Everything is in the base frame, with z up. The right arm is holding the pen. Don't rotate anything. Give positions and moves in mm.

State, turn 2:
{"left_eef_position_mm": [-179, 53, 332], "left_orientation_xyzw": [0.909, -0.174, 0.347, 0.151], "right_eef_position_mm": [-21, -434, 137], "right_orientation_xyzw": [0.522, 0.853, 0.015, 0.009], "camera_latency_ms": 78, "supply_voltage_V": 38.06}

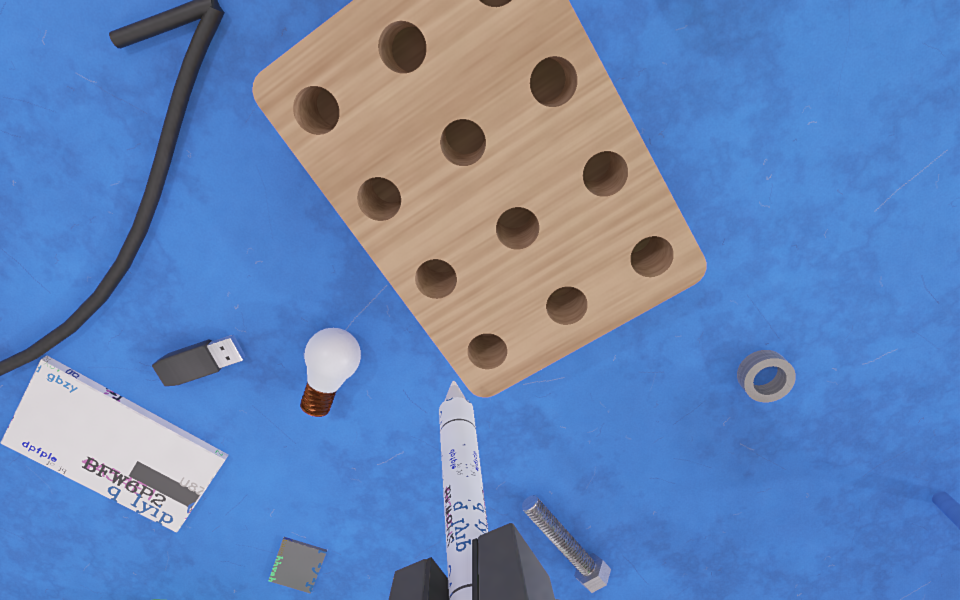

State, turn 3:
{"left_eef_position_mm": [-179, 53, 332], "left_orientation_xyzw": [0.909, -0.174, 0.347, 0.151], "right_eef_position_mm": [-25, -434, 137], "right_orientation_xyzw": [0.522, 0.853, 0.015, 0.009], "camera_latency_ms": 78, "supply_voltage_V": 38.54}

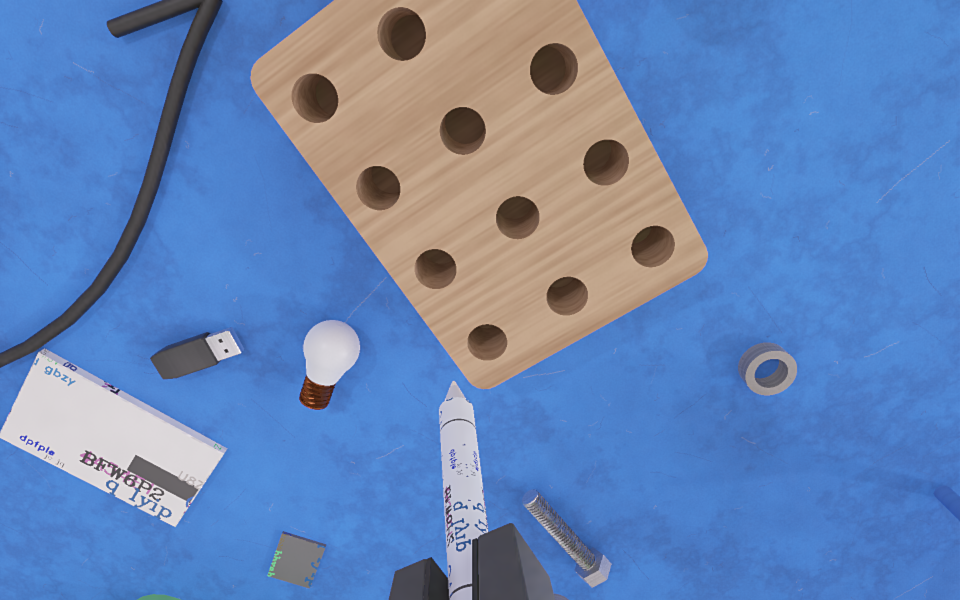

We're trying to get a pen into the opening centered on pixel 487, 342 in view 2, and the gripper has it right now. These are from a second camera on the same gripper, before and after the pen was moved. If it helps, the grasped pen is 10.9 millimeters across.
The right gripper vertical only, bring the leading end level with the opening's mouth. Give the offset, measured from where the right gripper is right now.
[0, 0, -23]
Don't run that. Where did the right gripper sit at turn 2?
[-21, -434, 137]
